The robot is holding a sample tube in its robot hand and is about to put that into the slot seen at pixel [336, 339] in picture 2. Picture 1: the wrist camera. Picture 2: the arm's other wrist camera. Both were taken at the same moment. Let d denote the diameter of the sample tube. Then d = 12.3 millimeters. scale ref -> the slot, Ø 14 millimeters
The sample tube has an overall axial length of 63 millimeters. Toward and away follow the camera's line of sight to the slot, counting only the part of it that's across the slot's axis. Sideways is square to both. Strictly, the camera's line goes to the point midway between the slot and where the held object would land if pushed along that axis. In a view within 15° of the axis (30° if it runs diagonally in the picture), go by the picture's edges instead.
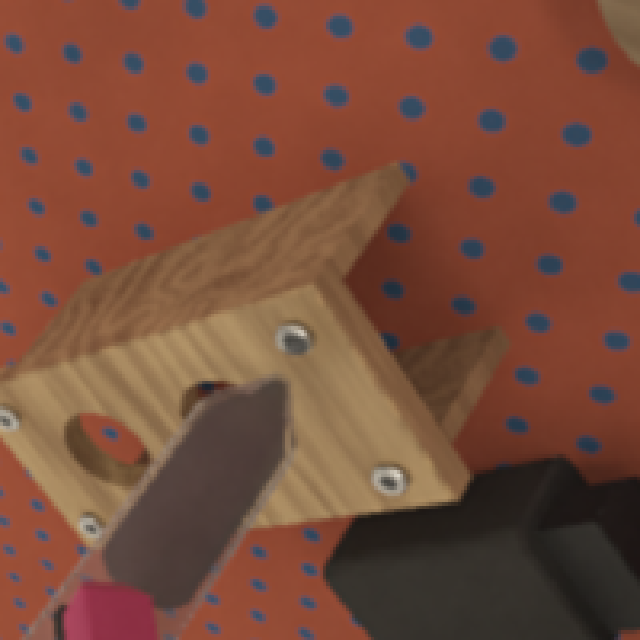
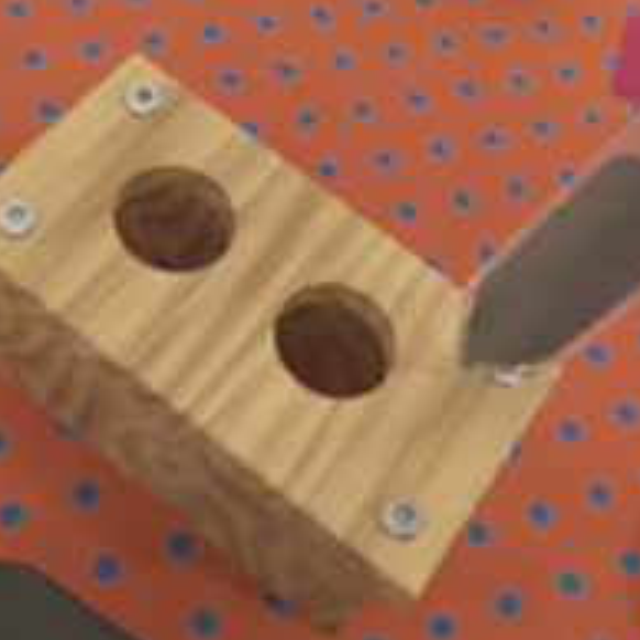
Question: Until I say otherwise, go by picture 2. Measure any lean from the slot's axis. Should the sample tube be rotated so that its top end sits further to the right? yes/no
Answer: no
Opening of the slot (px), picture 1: (231, 423)
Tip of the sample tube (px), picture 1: (278, 384)
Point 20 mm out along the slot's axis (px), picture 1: (155, 531)
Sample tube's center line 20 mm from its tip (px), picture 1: (209, 482)
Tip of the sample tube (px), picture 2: (465, 363)
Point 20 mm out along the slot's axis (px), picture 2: (383, 249)
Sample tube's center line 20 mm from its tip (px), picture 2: (559, 280)
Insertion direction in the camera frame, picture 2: [-0.23, 0.59, 0.77]
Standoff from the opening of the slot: 0.3 cm
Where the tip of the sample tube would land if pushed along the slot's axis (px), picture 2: (458, 374)
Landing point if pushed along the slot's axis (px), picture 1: (289, 368)
